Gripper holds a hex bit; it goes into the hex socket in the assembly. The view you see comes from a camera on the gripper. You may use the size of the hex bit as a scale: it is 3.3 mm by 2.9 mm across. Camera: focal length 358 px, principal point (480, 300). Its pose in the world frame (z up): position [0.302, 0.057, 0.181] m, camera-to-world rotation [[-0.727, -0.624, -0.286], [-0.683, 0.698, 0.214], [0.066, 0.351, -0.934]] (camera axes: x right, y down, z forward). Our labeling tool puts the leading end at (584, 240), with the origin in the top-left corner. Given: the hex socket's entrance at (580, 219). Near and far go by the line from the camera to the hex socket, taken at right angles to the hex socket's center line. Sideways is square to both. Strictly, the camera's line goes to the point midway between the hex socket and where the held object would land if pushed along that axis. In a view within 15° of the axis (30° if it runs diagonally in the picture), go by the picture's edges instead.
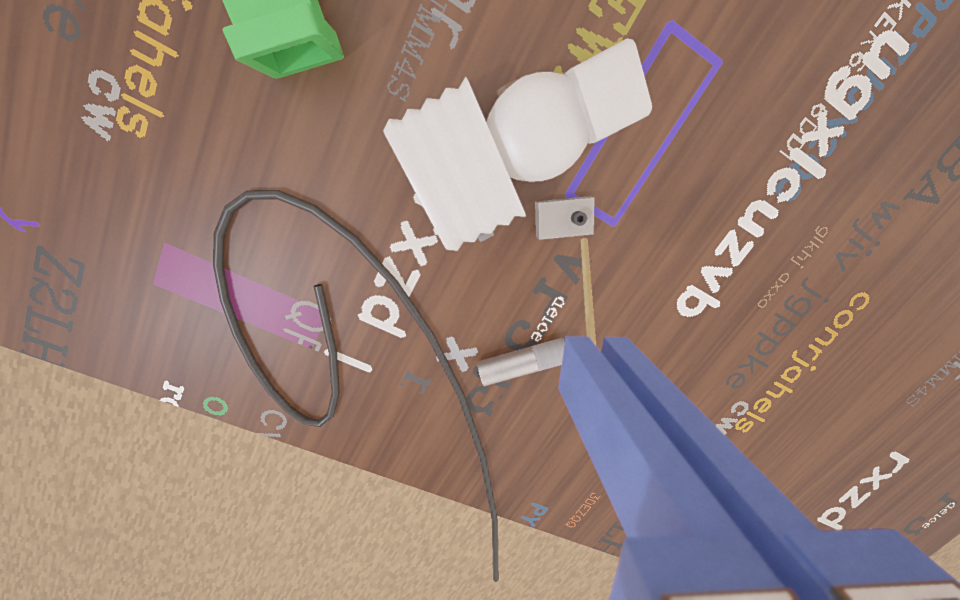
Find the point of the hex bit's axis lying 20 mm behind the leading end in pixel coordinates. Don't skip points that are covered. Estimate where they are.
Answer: (586, 275)
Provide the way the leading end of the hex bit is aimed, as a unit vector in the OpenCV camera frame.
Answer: [0.12, -0.79, 0.59]
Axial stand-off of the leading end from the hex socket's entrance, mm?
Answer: 19.2 mm
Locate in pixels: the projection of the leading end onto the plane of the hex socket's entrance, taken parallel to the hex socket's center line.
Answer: (570, 232)
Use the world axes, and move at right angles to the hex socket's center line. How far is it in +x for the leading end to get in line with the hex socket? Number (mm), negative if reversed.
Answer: 1.3
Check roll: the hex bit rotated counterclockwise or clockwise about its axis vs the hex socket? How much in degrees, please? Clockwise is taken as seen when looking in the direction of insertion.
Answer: Can't tell exactly from this view: probably between 2° counterclockwise and 38° counterclockwise. A closer look or another angle would help.
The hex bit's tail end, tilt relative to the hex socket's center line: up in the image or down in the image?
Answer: down
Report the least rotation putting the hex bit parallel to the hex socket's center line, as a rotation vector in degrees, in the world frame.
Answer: [31, 14, 0]
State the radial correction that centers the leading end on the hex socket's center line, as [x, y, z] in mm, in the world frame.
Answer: [1.3, -7.5, 0.0]
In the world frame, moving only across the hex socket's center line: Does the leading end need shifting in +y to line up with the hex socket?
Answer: no
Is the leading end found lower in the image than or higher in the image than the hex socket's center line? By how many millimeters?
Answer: 7.5 mm lower
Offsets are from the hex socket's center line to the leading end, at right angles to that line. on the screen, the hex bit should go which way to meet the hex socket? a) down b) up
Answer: b
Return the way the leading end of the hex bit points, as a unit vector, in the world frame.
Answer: [0.24, -0.51, -0.83]
